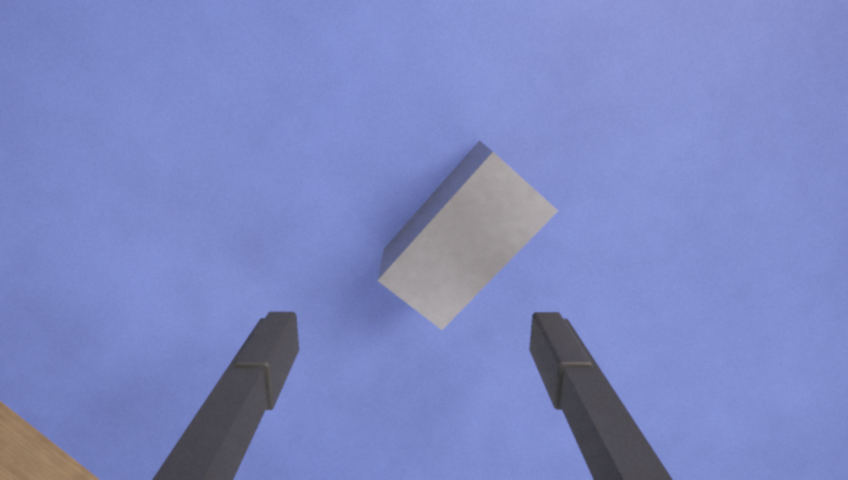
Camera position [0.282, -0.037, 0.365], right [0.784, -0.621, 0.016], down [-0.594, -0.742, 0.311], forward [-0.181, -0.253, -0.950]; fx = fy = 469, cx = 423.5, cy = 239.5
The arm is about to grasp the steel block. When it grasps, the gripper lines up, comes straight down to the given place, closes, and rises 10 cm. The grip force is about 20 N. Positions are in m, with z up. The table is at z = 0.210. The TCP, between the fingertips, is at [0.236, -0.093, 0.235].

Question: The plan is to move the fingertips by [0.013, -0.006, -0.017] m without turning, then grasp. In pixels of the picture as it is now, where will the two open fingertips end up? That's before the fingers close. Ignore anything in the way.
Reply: [351, 298] and [560, 298]

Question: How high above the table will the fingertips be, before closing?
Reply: 0.008 m

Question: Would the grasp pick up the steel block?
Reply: No
